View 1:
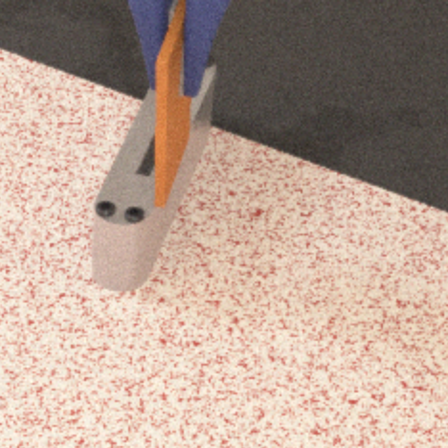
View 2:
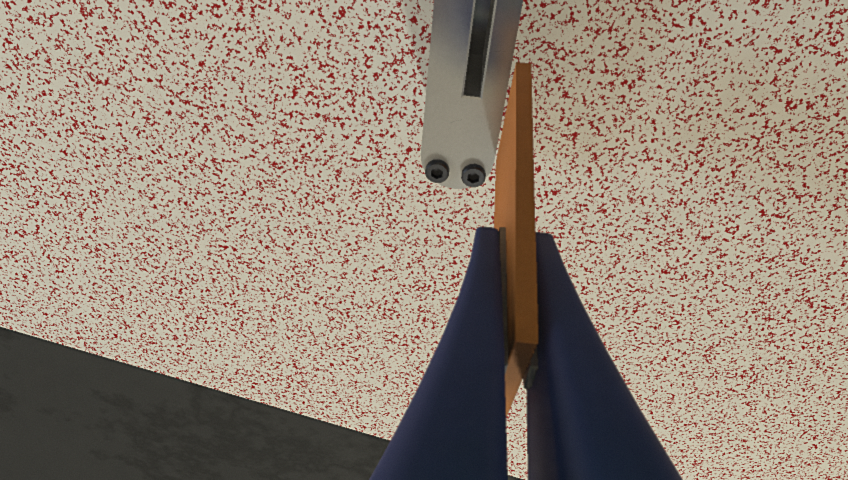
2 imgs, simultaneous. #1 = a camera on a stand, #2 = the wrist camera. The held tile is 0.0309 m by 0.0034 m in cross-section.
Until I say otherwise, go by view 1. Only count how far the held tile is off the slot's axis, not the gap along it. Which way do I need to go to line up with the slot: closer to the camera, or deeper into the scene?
Deeper into the scene.
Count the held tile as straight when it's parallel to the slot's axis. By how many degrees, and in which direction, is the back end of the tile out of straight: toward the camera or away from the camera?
13°, toward the camera
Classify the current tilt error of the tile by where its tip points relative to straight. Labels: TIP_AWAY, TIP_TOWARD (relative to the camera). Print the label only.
TIP_AWAY
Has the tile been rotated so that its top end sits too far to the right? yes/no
no
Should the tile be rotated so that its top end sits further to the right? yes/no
yes
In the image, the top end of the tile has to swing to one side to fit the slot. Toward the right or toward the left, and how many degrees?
Toward the right, 2°
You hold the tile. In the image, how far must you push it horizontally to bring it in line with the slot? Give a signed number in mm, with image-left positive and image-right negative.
+6.0 mm
